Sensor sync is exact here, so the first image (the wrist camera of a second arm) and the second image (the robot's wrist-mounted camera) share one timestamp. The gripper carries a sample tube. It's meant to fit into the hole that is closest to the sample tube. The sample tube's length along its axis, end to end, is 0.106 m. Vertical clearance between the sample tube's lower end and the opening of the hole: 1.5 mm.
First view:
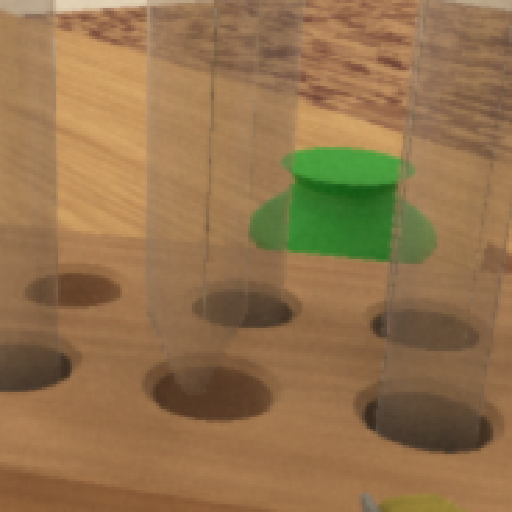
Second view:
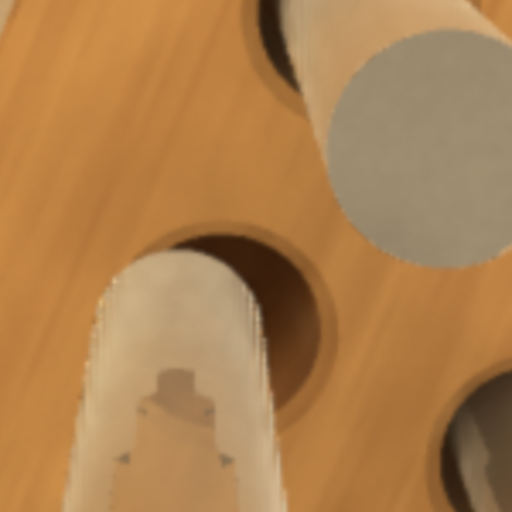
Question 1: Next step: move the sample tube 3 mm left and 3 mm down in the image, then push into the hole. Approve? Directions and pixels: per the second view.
Not yet. That move goes the wrong way. Shift the sample tube 3 mm right and 3 mm down in the image. Then slide it straight in.
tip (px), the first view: (193,389)
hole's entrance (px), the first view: (212,385)
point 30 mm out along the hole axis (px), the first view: (223,156)
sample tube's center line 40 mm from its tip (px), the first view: (202,64)
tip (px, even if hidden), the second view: (178,299)
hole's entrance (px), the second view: (221,335)
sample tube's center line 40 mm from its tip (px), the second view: (175,453)
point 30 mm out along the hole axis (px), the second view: (227,454)
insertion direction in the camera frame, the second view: [0.01, -0.18, 0.98]
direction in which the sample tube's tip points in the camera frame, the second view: [0.01, -0.17, 0.99]
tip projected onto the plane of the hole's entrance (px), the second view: (178,295)
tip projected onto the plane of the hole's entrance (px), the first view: (193,399)
